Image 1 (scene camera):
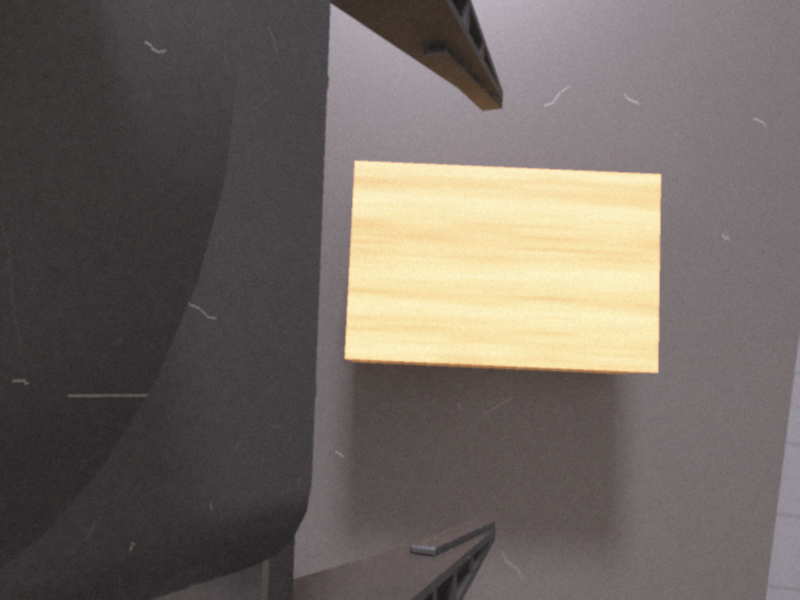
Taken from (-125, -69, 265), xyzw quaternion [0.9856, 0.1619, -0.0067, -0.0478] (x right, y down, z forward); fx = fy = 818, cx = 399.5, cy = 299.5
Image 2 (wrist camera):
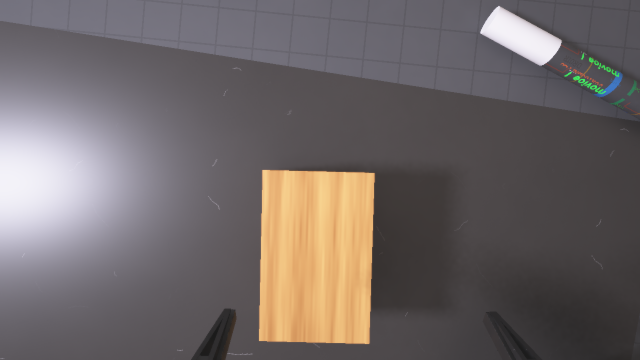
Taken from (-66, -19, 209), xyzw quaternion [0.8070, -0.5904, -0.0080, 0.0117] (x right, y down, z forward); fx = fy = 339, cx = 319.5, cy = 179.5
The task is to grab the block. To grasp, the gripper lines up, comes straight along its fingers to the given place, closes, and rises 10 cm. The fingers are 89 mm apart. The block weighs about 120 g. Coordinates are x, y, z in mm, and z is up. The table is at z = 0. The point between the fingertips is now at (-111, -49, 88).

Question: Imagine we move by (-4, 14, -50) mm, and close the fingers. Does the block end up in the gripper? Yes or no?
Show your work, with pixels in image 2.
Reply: Open fingertips: (232, 271) and (407, 273)
Their height above the table: 38 mm
Way in: clear.
The fingers overlap it by 7 mm from their tips.
Width at the pads: 54 mm
Once gripped, the pads press on it head-on.
Weight: about 120 g
Center of mass: (316, 247)
The pads can hold that.
Answer: Yes
